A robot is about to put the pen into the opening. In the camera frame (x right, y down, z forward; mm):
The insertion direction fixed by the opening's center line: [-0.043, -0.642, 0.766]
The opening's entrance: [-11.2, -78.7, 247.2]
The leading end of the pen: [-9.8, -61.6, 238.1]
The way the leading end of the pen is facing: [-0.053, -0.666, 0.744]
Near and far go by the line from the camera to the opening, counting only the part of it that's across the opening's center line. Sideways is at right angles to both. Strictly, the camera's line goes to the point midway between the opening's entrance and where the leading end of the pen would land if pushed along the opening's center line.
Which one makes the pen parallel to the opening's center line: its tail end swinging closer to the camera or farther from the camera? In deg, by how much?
Closer, 2 degrees

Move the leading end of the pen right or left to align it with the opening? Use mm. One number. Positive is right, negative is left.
-0.7

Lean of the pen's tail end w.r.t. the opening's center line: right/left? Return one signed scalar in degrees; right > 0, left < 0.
1

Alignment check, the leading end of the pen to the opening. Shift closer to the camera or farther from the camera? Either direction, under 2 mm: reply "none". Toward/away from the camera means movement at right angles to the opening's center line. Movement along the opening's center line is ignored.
Closer
